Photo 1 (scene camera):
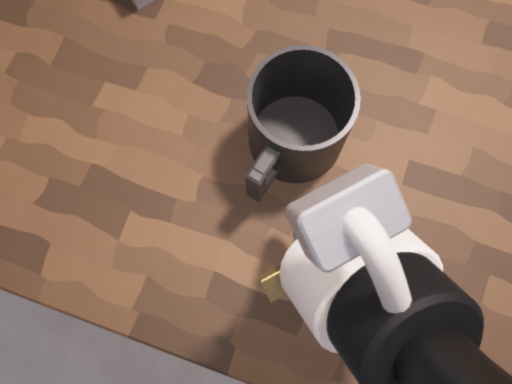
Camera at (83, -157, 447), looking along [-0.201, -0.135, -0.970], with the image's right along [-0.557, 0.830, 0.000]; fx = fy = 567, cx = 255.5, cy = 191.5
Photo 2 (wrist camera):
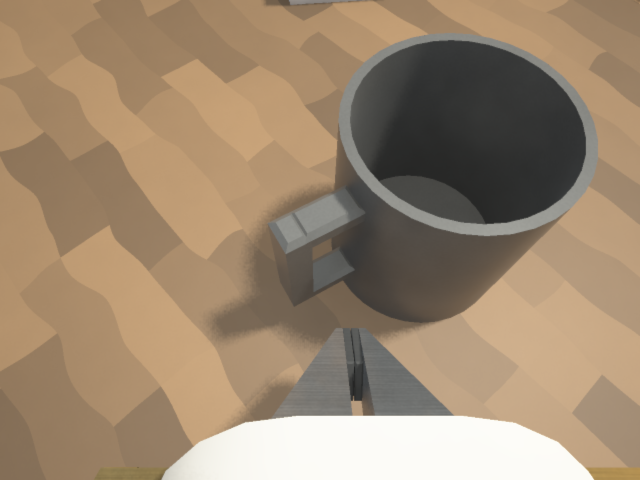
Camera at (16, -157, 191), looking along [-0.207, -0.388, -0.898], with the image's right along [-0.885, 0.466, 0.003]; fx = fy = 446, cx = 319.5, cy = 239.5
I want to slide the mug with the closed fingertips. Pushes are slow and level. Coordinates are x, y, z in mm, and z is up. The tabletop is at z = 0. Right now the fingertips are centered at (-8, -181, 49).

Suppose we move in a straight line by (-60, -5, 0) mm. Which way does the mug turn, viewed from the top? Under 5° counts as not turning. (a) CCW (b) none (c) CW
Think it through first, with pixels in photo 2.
The push goes from (349, 345) to (491, 252).
In photo 2, it goes mostly right.
The center of mass is at (417, 210). Projected to the push's height, it's at (424, 193).
The push's line passes below the center of mass.
Pushing right, below the center of mass, turns it counterclockwise.
Answer: a

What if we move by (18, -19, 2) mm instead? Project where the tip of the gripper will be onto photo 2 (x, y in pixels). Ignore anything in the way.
(274, 318)
